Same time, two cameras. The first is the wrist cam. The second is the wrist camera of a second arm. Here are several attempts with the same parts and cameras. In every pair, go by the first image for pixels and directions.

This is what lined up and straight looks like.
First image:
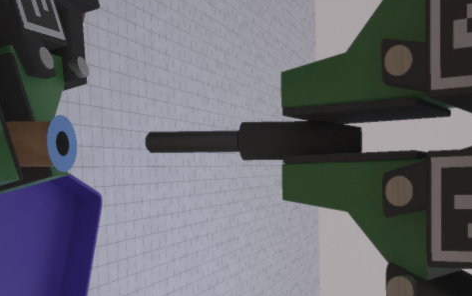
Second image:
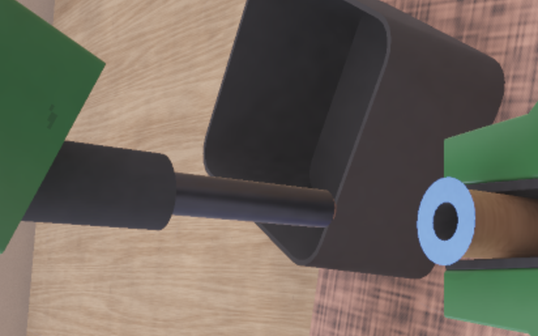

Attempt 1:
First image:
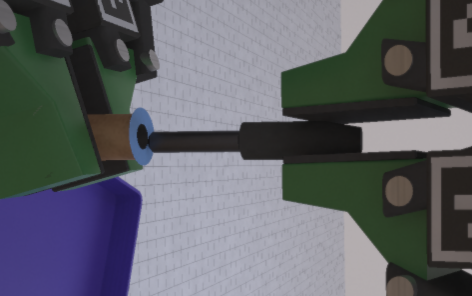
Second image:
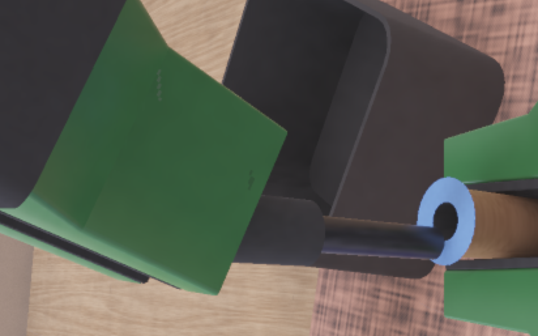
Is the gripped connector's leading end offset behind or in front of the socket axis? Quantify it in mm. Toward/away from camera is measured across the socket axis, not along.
Behind, 2.7 mm

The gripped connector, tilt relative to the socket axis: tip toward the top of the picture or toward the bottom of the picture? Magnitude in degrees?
0 degrees

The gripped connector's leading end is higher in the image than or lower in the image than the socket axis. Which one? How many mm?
Lower, 1.1 mm

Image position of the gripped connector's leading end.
(150, 142)

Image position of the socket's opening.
(142, 136)

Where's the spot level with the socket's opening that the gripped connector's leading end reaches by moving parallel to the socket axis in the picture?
(148, 142)

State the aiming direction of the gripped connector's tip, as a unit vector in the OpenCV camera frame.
[-1.00, 0.00, 0.10]

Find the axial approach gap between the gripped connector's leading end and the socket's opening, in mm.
0.4 mm
